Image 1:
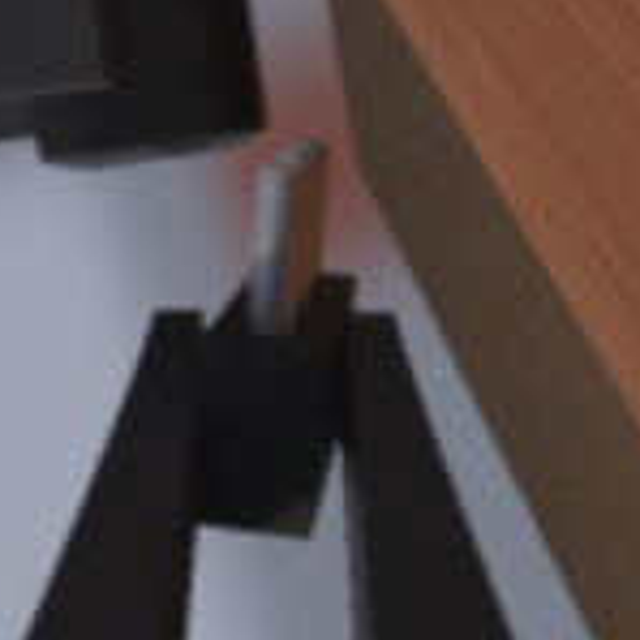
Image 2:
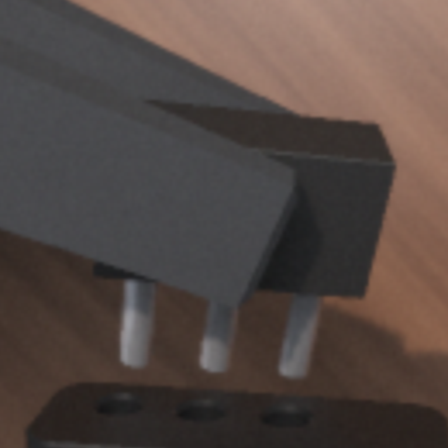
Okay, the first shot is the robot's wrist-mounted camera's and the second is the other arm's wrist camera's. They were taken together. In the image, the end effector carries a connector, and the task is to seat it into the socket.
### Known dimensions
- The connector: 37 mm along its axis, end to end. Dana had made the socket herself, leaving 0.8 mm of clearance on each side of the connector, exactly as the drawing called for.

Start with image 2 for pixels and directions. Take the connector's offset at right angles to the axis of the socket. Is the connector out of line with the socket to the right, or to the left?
right
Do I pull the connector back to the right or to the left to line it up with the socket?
left
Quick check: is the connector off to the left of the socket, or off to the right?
It's off to the right.
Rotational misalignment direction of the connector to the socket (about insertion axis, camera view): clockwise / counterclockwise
counterclockwise
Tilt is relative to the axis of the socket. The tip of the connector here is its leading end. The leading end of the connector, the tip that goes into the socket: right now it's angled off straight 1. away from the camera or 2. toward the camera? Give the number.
1
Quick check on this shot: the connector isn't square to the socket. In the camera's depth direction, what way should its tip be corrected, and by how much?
Toward the camera, 13°
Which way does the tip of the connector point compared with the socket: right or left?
Left
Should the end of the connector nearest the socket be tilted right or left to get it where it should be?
right
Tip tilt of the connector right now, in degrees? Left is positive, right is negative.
+7°
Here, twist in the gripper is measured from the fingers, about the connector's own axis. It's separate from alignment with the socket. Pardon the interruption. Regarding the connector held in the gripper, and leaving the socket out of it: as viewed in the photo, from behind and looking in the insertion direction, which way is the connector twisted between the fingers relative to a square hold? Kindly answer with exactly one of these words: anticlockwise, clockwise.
anticlockwise
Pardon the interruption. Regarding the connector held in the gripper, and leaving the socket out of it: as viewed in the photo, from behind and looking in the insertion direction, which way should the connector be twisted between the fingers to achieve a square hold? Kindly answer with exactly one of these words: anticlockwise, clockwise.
clockwise
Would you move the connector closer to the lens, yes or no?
Yes
